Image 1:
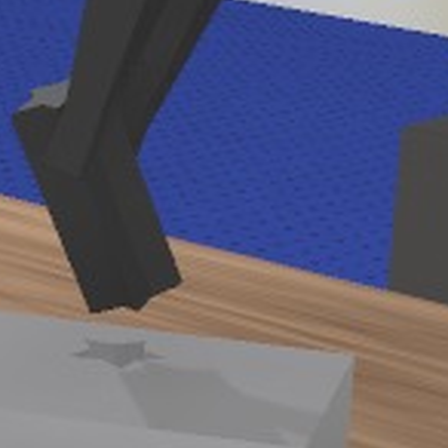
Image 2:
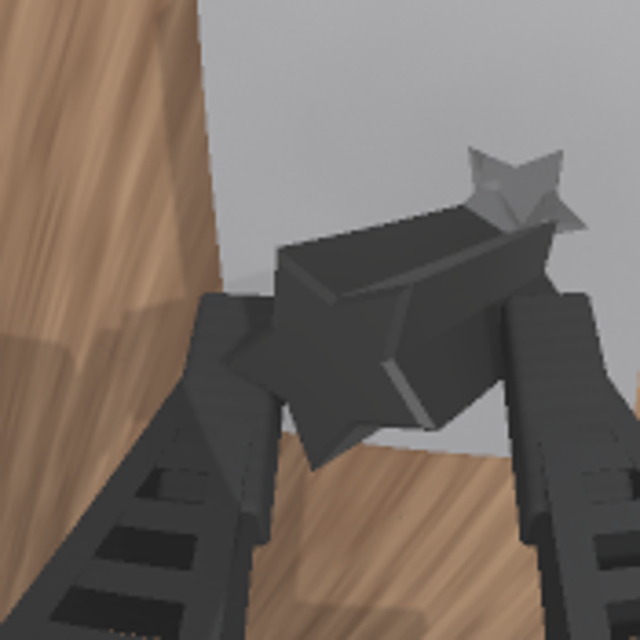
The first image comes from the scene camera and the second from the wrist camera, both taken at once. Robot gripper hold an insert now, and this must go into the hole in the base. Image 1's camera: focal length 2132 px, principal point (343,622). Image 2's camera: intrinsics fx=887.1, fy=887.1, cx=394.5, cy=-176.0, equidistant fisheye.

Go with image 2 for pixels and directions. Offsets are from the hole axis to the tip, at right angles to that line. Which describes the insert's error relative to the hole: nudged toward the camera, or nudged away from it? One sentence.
It's nudged away from the camera.
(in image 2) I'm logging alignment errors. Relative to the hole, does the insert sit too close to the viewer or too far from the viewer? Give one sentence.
It sits too far from the viewer.
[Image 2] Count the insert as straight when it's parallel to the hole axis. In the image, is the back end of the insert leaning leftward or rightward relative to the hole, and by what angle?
Leftward, 16°
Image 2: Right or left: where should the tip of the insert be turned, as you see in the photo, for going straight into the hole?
left
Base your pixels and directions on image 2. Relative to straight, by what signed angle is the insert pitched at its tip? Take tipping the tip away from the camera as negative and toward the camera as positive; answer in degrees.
-18°
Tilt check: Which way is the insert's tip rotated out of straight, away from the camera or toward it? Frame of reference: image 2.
The tip is rotated 18° away from the camera.
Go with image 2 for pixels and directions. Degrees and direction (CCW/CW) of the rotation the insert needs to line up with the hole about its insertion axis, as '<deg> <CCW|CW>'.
3 CCW
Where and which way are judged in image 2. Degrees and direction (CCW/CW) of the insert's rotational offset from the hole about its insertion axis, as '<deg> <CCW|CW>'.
3 CW
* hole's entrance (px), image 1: (117,352)
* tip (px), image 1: (136,293)
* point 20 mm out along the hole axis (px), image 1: (120,272)
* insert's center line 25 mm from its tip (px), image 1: (100,200)
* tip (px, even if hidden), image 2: (501,276)
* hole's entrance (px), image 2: (515,205)
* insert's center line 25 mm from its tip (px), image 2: (436,310)
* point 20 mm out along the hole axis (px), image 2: (502,267)
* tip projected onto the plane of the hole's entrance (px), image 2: (511,228)
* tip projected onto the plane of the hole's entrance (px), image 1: (134,355)
